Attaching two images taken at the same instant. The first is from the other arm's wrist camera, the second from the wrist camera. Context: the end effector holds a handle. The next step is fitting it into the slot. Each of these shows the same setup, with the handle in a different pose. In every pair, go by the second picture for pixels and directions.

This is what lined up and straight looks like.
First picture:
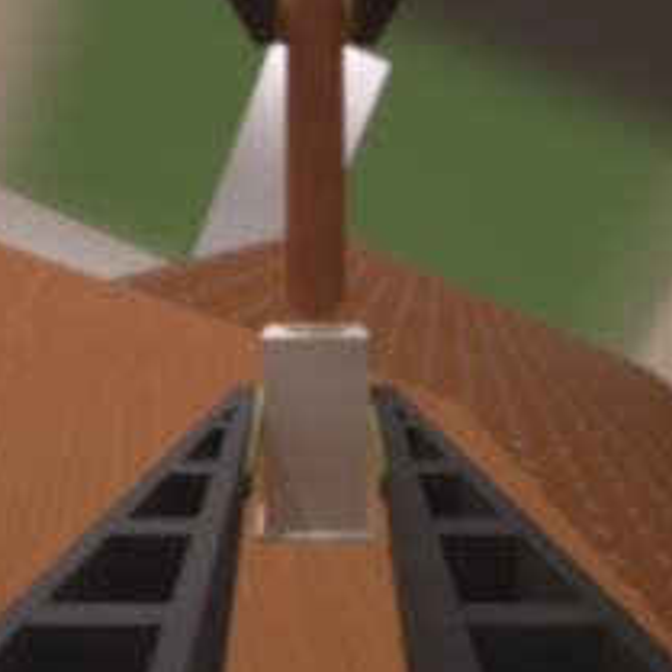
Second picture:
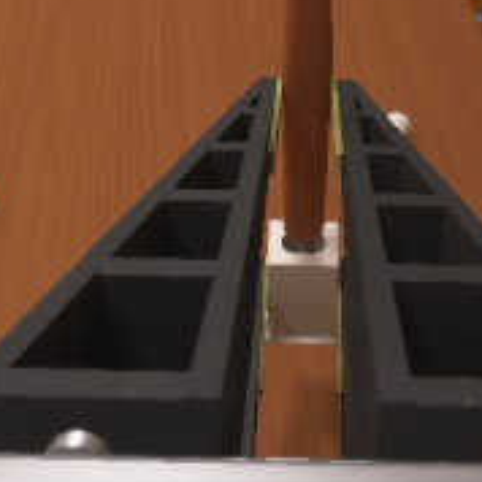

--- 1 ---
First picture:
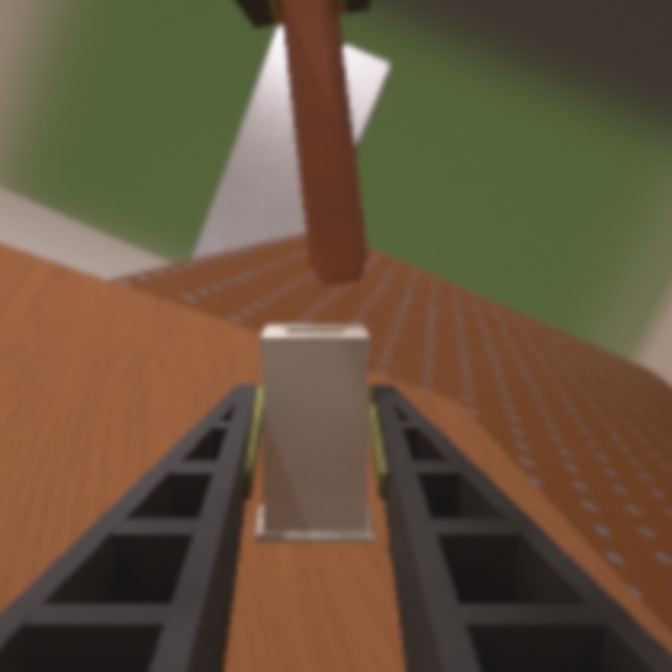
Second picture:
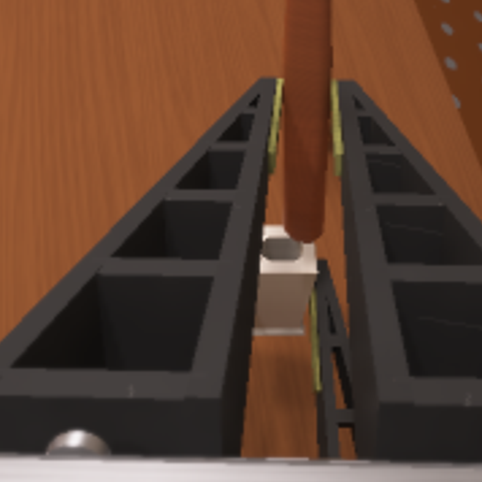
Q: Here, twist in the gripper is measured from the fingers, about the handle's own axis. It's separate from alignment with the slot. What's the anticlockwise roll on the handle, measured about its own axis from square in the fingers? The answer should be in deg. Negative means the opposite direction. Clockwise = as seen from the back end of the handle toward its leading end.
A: -11

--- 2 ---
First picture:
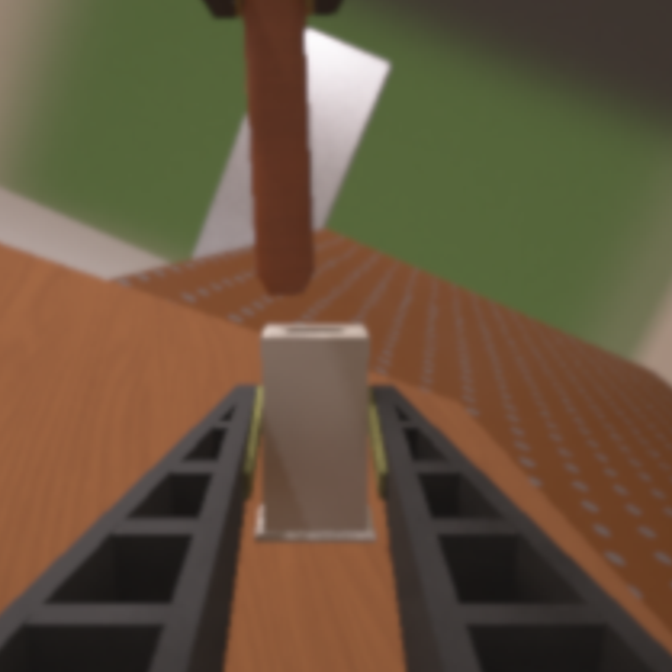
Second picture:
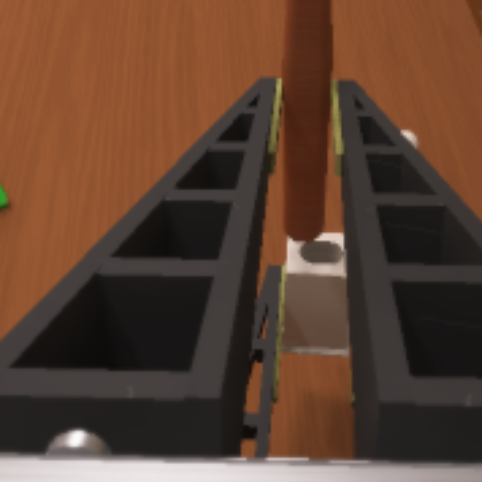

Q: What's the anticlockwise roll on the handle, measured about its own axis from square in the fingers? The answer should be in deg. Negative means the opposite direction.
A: 0

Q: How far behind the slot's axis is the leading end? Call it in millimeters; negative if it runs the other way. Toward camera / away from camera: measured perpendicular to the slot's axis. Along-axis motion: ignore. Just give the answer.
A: -0.7
